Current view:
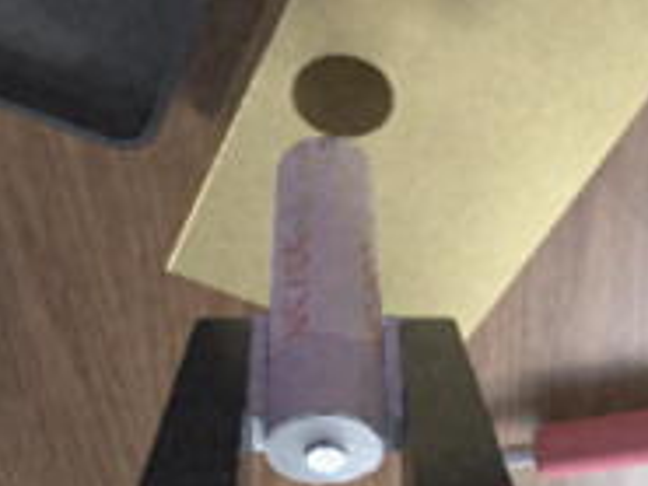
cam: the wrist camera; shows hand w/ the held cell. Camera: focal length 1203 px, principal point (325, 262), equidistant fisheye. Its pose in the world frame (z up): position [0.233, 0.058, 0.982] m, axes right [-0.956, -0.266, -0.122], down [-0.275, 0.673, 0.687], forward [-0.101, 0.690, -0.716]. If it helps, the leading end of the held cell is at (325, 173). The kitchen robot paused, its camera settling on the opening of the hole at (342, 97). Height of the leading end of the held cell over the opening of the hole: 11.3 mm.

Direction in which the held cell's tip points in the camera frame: [0.00, -0.69, 0.72]
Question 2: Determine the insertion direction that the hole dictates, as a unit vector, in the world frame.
[0.00, 0.00, -1.00]
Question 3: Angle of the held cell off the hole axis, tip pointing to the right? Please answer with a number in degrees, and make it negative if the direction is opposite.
-7
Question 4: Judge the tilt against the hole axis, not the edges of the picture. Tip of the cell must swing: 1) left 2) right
2
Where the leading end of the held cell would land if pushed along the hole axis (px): (334, 126)
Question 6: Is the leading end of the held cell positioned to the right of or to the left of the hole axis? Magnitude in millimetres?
0.3 mm left
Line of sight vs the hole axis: 36°
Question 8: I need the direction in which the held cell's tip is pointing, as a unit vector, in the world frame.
[0.12, 0.03, -0.99]
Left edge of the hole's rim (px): (291, 87)
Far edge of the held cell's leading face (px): (318, 209)
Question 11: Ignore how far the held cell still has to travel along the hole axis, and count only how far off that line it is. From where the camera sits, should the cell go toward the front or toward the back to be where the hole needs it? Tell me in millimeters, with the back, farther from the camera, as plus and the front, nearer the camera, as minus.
-5.7 mm
